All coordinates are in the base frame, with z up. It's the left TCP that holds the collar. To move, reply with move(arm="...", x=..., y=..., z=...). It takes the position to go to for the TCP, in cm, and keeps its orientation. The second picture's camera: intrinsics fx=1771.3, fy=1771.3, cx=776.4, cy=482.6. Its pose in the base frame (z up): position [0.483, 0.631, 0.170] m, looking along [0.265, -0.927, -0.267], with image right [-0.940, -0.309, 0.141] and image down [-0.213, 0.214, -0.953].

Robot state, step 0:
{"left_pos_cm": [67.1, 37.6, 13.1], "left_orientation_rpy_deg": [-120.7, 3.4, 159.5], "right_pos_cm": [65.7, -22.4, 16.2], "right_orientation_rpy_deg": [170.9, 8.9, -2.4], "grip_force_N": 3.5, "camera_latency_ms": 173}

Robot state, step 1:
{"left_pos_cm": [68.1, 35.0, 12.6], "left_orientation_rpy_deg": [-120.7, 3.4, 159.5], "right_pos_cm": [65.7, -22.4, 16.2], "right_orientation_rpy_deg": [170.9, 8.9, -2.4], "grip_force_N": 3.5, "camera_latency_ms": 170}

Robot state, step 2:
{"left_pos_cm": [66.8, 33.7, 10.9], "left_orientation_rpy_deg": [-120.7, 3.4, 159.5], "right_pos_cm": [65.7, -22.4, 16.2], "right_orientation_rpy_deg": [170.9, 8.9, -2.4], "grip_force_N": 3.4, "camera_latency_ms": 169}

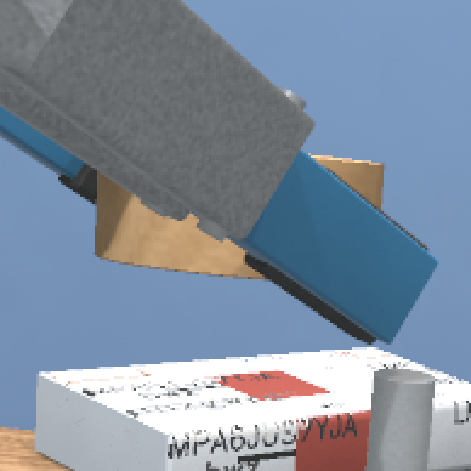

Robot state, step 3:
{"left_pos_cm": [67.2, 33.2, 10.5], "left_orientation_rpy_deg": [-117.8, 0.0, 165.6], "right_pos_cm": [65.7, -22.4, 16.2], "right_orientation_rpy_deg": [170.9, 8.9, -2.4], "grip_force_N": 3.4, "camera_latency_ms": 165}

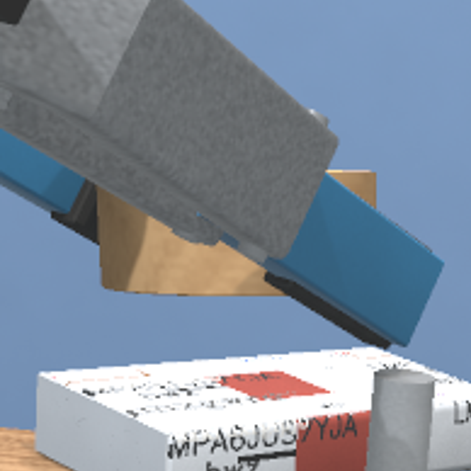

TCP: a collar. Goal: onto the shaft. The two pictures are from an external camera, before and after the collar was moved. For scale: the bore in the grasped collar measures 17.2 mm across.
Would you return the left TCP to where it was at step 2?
move(arm="left", x=66.8, y=33.7, z=10.9)
